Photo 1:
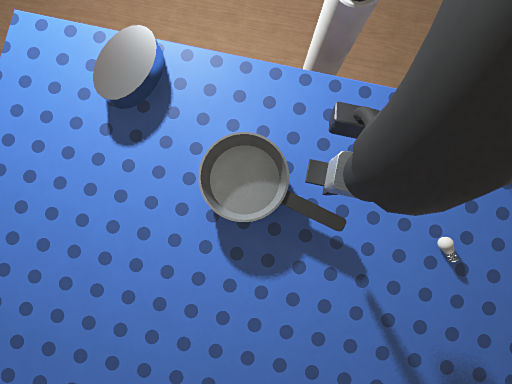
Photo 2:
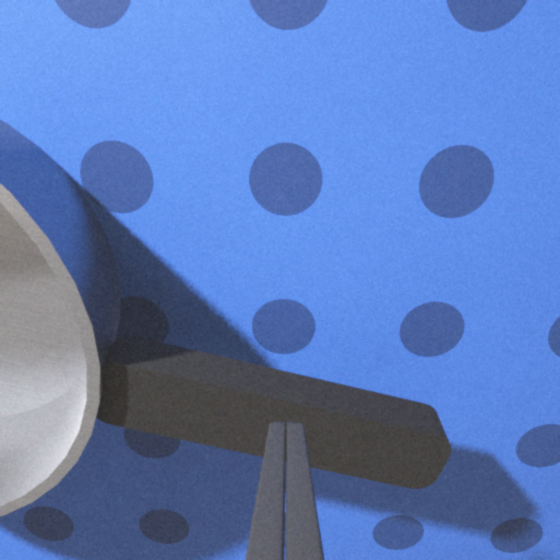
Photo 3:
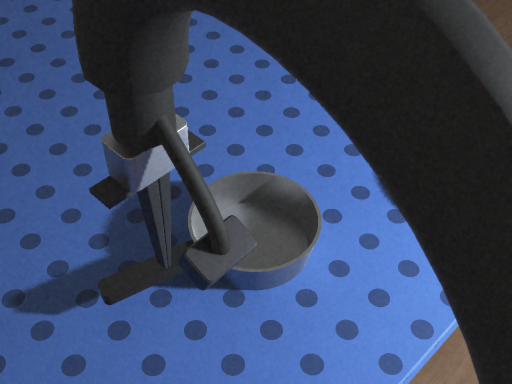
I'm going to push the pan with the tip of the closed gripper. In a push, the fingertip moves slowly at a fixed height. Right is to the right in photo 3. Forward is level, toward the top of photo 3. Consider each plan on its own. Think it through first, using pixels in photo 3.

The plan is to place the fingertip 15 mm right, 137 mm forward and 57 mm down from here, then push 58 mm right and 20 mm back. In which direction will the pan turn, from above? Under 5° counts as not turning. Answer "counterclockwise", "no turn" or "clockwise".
Center of mass: [248, 237]
Path: [194, 197] to [246, 211]
Looking along the push, its line passes 34 mm left of the center of mass.
Pushing on the left turns it clockwise.
Answer: clockwise

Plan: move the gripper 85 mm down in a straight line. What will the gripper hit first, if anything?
Path of the gripper's tip: [164, 264] to [171, 316]
Height above the table: 73 mm to -13 mm
After 73 mm, a finger hits the table at [173, 312].
Answer: The table

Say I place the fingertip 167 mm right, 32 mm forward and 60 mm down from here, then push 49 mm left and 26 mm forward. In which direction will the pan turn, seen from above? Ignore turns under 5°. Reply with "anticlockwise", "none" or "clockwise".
Center of mass: [248, 237]
Path: [337, 276] to [288, 255]
The line of the push goes through the center of mass.
That leaves almost no lever to turn it.
Answer: none

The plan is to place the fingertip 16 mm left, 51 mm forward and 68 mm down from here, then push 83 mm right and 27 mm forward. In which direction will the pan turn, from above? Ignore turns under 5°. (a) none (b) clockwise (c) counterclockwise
Center of mass: [248, 237]
Path: [159, 264] to [240, 245]
The line of the push goes through the center of mass.
That leaves almost no lever to turn it.
Answer: a

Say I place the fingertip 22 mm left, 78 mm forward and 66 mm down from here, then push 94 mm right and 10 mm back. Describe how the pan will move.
Center of mass: [248, 237]
Path: [156, 243] to [244, 251]
Looking along the push, its line passes 13 mm right of the center of mass.
Pushing on the right turns it counterclockwise.
Answer: It slides, and turns counterclockwise by about 15° (seen from above).

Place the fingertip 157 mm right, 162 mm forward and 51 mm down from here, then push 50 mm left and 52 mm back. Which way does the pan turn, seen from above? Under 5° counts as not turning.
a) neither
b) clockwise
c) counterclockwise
Center of mass: [248, 237]
Path: [319, 179] to [277, 213]
Looking along the push, its line passes 2 mm left of the center of mass.
That leaves almost no lever to turn it.
Answer: a
